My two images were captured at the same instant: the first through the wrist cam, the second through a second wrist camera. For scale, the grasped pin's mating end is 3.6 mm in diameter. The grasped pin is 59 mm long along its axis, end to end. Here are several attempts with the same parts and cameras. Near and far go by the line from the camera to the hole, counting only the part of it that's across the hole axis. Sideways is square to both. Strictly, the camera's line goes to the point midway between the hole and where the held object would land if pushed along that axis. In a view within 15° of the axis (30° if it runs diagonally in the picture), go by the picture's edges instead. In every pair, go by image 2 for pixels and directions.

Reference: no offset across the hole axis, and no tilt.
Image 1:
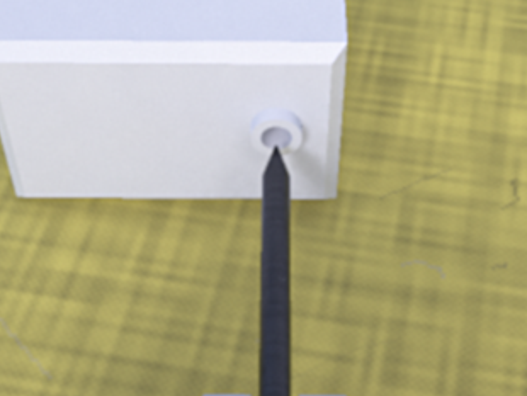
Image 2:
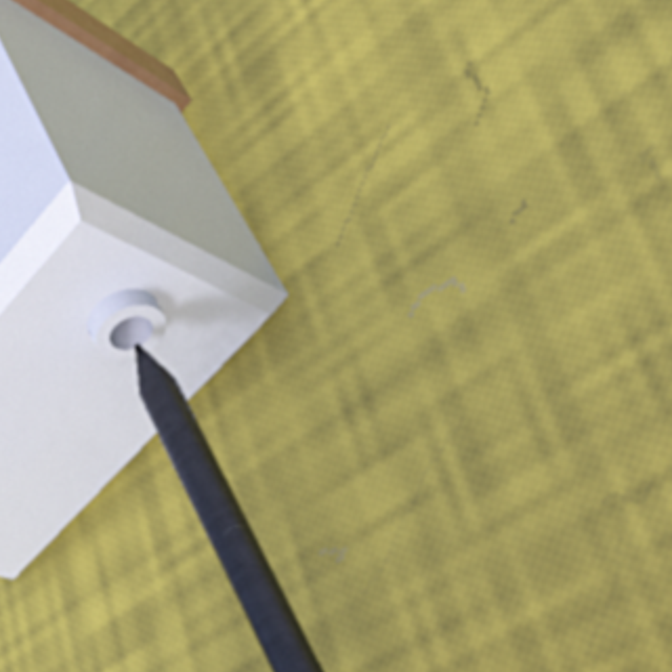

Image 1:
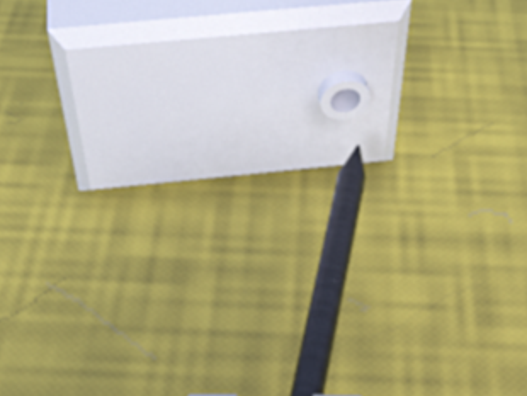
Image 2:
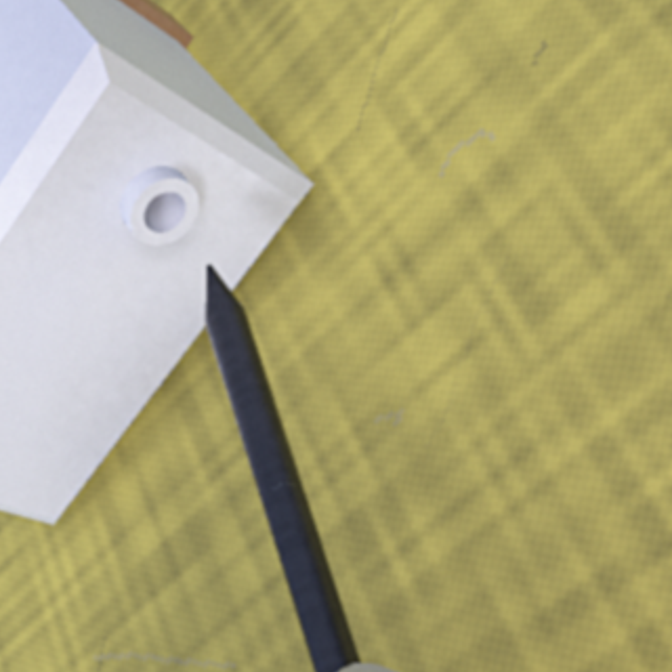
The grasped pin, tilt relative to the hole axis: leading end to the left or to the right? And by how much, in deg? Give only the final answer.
Right, 17°
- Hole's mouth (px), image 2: (164, 212)

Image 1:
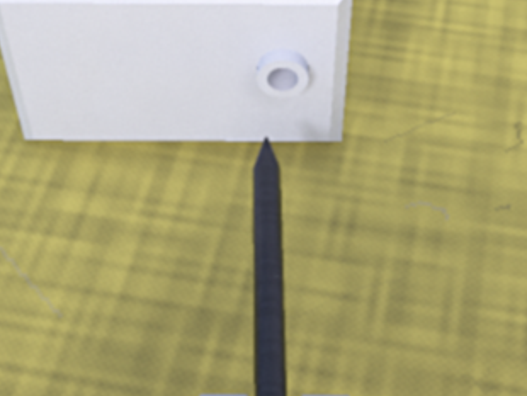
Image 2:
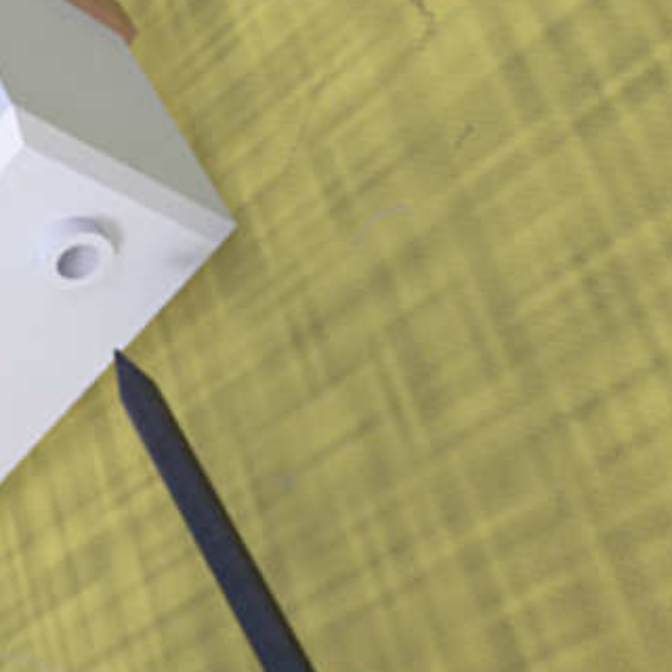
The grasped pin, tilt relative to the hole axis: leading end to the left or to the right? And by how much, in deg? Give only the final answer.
Left, 1°
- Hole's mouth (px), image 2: (78, 262)

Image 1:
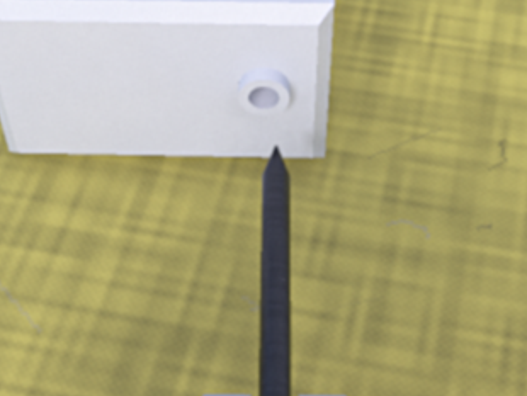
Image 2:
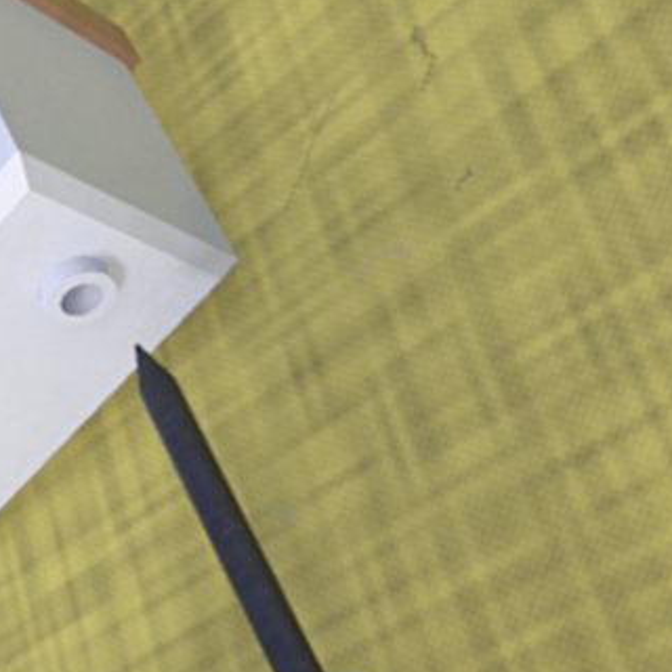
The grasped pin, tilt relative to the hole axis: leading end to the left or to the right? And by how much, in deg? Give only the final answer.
Right, 1°
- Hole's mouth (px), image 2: (82, 299)

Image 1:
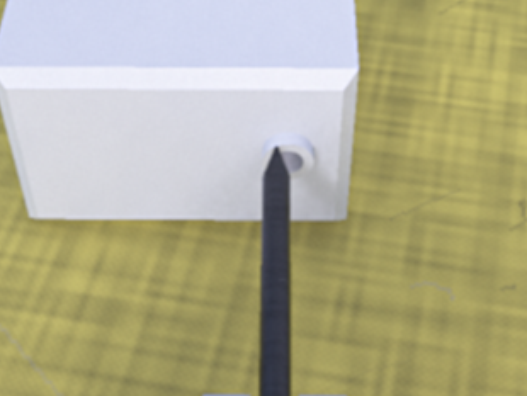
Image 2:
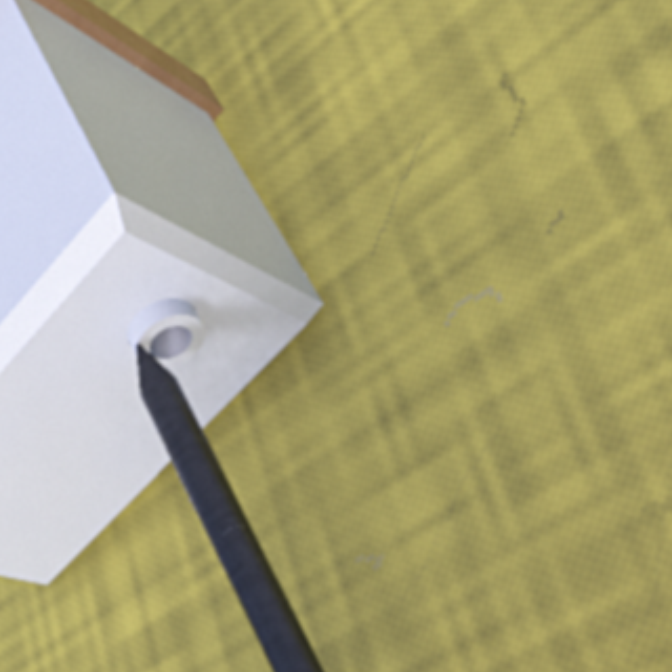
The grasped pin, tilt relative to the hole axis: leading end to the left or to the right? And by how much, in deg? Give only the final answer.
0°
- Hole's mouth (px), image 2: (170, 342)

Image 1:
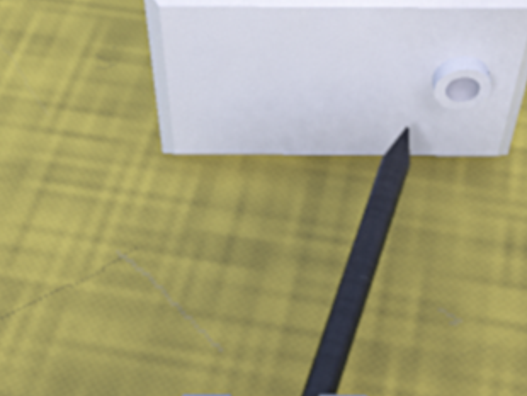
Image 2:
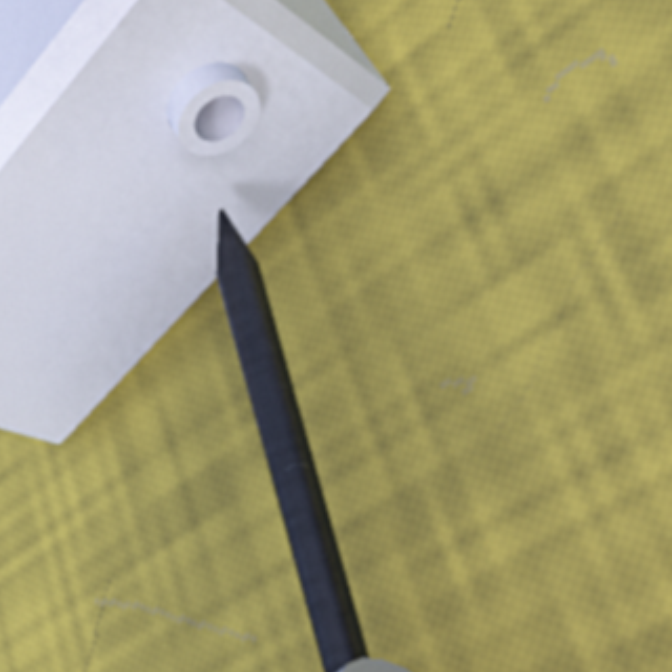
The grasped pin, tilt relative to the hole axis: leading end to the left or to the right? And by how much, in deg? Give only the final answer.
Right, 15°
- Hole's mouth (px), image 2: (219, 118)
